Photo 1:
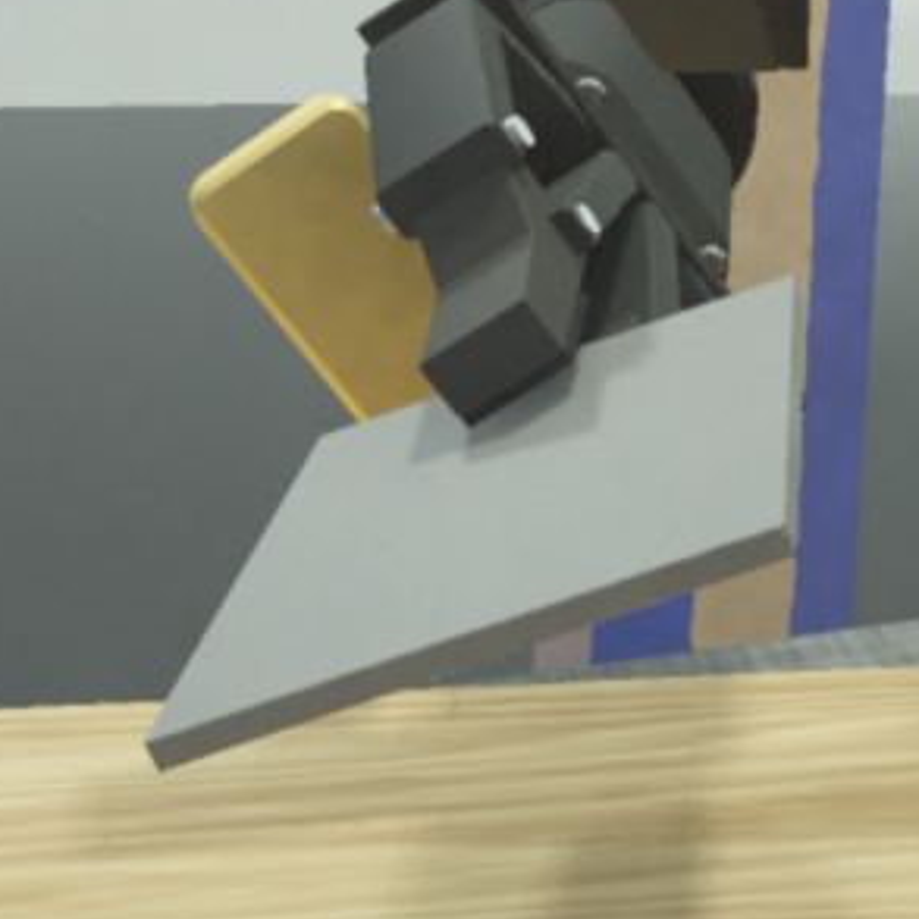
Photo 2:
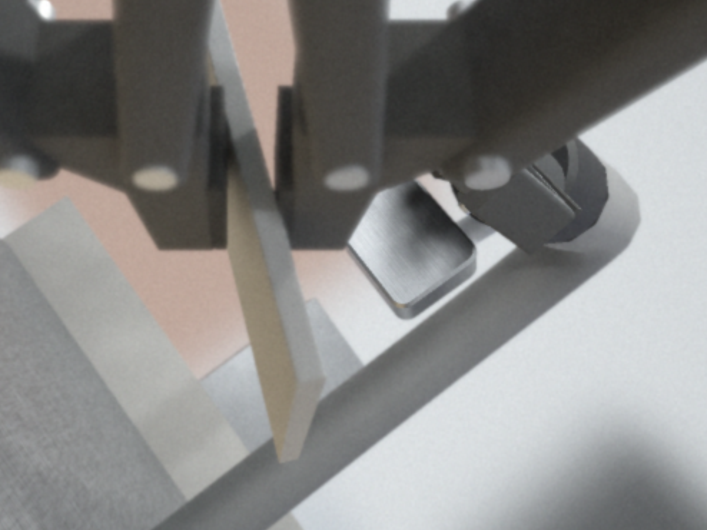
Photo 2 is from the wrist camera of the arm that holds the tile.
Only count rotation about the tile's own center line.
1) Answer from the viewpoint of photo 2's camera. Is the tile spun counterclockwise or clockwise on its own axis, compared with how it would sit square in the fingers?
Counterclockwise
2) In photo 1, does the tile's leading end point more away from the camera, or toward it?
Toward
